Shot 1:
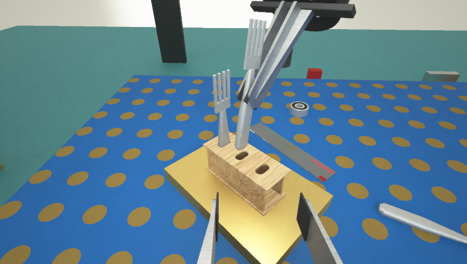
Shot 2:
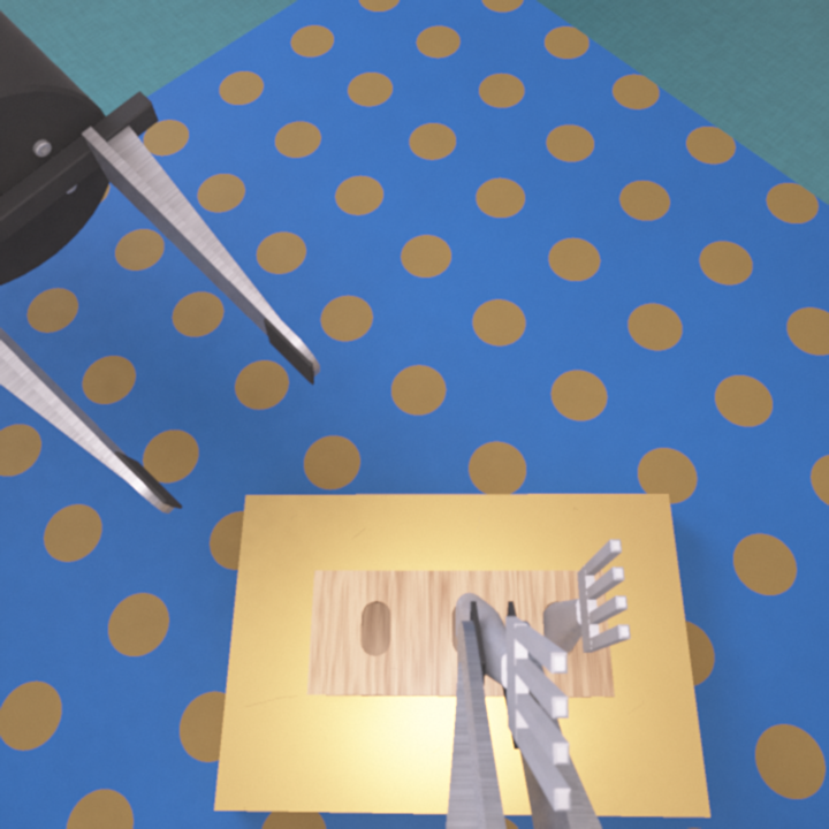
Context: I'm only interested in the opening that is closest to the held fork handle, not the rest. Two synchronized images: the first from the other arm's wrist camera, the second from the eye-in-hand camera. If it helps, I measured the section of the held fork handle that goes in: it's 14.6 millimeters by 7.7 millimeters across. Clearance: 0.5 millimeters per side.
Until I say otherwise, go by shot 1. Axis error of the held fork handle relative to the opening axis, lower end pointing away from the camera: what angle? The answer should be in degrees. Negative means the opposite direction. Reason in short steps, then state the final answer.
Lower end at (240, 148)
50 mm back along its center line: (247, 99)
If it were straight, that would be at (241, 103)
The difference has a component of 5.9 px further from the camera
At about 0.56 px/mm, that's 5.9 / 0.56 = 10.5 mm
Its rear end leans asin(10.5 / 50) = 12° that way, so its lower end points nearer to the camera
=> -12
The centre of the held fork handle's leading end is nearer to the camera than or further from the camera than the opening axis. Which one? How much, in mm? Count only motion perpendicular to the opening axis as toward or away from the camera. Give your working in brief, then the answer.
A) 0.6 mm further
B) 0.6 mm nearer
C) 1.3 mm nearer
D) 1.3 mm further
Lower end at (240, 148), opening at (241, 155)
Gap along the axis ≈ 9.8 mm
Pushed straight in, it lands at (240, 156)
Its miss has a component of 0.9 px nearer to the camera
Scale that way ≈ 0.67 px/mm
Offset = 0.9 / 0.67 = 1.3 mm
=> C
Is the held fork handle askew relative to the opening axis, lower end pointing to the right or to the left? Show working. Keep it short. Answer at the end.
Lower end at (240, 148)
50 mm back along its center line: (247, 99)
If it were straight, that would be at (241, 103)
The difference has a component of 6.2 px to the right
At about 1.15 px/mm, that's 6.2 / 1.15 = 5.4 mm
Its rear end leans asin(5.4 / 50) = 6° that way, so its lower end points to the left
=> Left
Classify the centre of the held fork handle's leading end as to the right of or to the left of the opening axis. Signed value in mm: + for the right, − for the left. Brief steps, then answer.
Lower end at (240, 148), opening at (241, 155)
Gap along the axis ≈ 9.8 mm
Pushed straight in, it lands at (240, 156)
Its miss has a component of 1.5 px to the left
Scale that way ≈ 1.0 px/mm
Offset = 1.5 / 1.0 = 1.5 mm
=> -1.5
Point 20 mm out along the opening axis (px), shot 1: (242, 139)
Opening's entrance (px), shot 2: (466, 628)
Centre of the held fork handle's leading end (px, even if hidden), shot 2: (468, 617)
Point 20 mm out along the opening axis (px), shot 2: (468, 621)
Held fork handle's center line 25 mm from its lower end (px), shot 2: (478, 630)
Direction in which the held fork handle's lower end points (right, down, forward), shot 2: [-0.03, 0.16, 0.99]
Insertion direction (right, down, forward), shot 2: [0.04, 0.37, 0.93]
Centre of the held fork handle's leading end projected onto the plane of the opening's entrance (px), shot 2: (467, 621)
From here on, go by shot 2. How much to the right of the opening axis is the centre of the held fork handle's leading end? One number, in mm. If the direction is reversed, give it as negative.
+0.2
